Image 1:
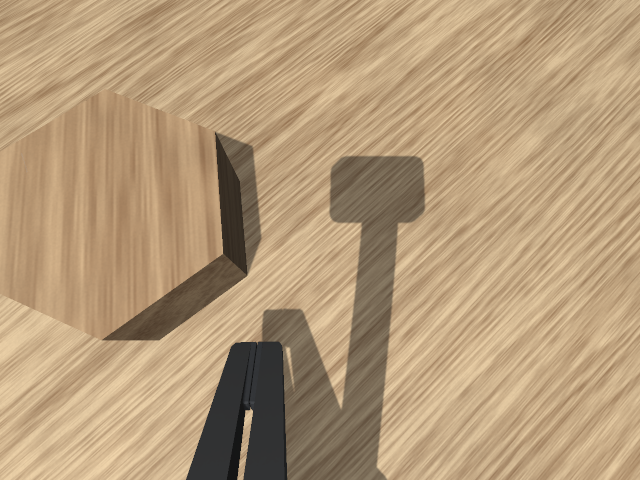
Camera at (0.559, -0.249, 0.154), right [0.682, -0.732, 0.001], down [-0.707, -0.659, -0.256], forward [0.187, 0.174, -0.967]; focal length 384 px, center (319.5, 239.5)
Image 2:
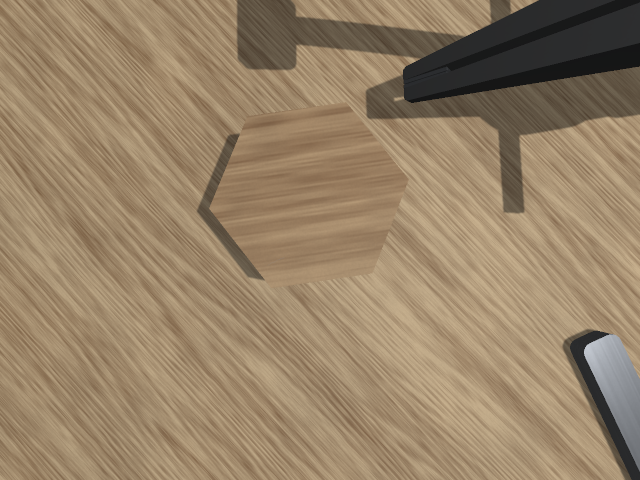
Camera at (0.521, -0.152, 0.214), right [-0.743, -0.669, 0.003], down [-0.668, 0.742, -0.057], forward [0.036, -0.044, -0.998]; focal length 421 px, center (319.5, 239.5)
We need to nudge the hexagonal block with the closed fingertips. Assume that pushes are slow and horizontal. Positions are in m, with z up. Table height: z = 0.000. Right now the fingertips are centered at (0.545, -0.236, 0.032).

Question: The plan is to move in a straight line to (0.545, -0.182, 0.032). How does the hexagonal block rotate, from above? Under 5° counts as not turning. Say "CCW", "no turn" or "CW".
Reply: no turn

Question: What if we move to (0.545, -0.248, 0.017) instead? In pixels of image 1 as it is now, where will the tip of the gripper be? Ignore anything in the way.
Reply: (290, 370)

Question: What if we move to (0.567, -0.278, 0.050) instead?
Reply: (425, 398)

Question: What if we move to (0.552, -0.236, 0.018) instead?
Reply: (278, 329)

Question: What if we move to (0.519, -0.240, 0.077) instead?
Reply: (129, 471)

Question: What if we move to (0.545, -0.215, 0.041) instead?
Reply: (202, 294)
